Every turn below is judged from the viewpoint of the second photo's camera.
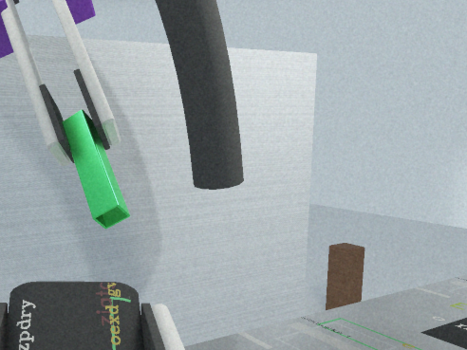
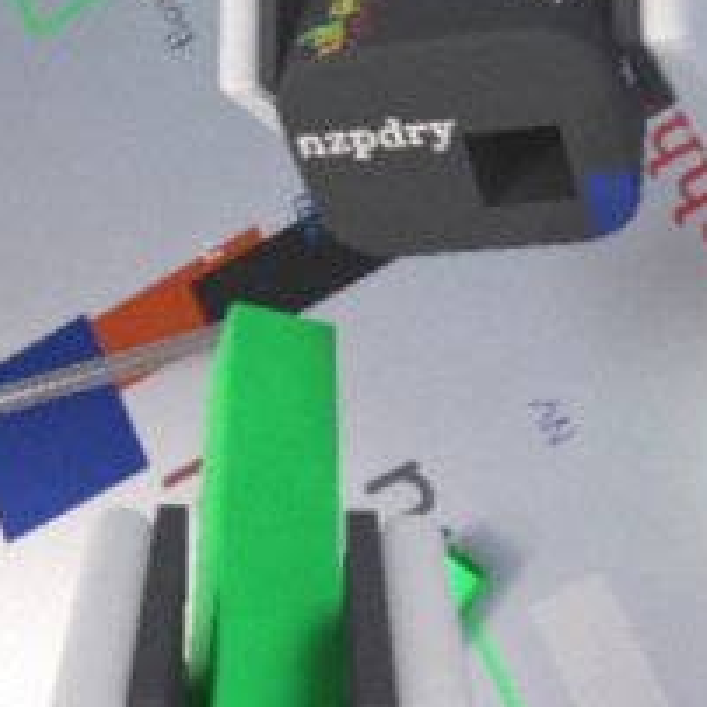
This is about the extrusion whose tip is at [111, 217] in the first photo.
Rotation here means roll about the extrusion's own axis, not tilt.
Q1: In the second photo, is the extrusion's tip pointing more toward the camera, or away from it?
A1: away
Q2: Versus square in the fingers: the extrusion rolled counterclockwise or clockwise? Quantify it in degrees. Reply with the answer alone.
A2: clockwise, 13 degrees
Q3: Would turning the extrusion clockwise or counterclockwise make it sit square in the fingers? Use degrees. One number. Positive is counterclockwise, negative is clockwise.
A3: 13
